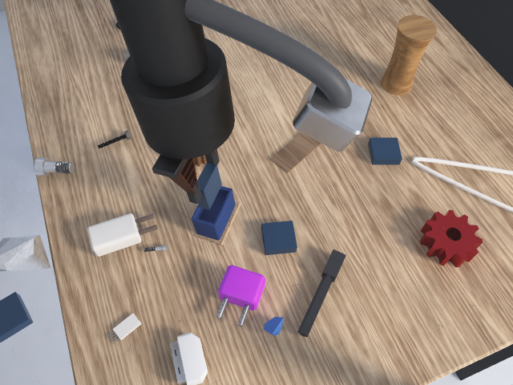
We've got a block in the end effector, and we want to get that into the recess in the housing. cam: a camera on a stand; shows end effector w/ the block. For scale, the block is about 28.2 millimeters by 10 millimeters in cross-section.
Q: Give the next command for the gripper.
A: It's lined up and straight, so guide it straight in.
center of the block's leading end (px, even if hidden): [210, 196]
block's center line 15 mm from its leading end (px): [208, 186]
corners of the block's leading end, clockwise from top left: [212, 183], [221, 185], [209, 209], [200, 207]
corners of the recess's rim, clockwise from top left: [210, 185], [228, 190], [213, 222], [195, 217]
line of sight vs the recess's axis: 34 degrees
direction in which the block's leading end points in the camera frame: [0.08, 0.56, 0.82]
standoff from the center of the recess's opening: 13.4 mm
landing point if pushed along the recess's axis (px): [213, 204]
